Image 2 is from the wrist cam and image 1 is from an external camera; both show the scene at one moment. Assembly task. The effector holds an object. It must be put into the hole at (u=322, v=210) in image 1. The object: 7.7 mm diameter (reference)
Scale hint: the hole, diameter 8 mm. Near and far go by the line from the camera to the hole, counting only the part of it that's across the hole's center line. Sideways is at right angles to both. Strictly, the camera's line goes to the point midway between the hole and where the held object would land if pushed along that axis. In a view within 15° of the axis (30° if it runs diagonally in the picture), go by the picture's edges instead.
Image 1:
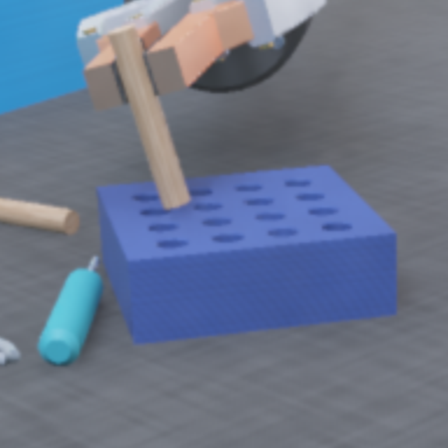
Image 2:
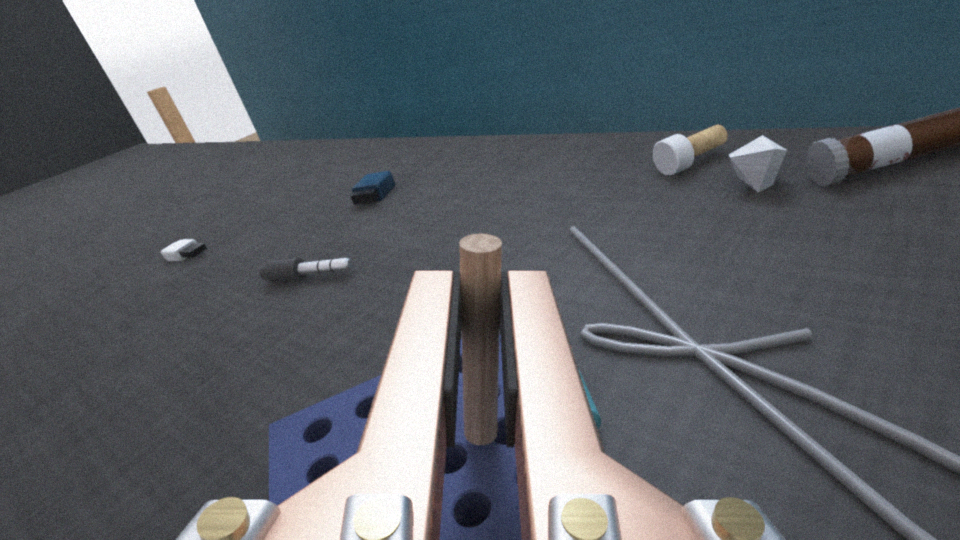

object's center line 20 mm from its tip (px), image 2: (480, 364)
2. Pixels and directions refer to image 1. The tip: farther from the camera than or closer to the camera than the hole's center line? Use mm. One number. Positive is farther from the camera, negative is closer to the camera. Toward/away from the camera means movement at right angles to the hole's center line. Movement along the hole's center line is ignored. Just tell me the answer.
6
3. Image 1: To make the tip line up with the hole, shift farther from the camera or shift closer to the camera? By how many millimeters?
6 mm closer
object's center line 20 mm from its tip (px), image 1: (154, 133)
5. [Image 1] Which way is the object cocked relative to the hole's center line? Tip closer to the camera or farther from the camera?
closer
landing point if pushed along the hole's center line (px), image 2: (482, 437)
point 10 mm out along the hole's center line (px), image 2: (304, 441)
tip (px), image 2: (480, 432)
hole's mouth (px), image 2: (321, 469)
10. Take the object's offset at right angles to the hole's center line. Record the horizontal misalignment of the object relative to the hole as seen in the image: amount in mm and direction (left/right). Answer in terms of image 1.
39 mm left
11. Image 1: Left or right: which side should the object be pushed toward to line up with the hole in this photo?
right
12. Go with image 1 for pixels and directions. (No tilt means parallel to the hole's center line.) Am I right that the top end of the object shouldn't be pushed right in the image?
No
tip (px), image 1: (176, 203)
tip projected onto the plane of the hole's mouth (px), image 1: (177, 210)
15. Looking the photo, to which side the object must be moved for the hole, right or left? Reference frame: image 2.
Left
